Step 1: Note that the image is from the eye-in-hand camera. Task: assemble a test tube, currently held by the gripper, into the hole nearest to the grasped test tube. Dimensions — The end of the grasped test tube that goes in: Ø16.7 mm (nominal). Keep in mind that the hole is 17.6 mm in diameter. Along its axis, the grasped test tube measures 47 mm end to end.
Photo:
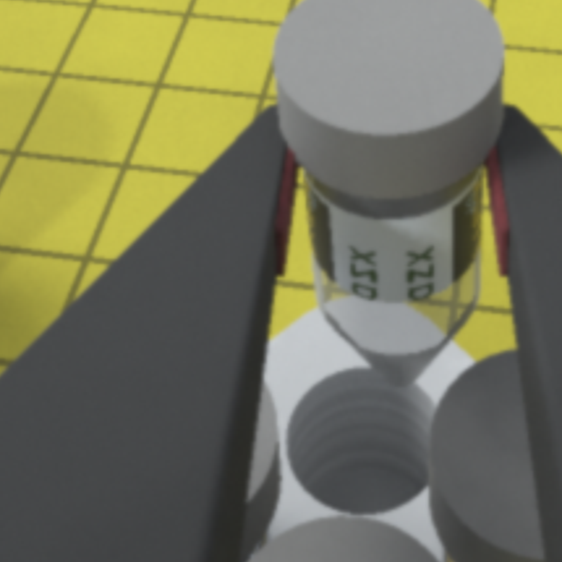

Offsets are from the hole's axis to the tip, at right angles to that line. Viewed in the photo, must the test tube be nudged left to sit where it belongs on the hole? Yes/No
Yes
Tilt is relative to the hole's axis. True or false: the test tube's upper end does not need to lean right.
false
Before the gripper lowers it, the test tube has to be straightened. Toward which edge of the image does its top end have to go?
Right
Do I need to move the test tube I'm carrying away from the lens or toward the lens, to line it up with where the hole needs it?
I need to move it toward the lens.
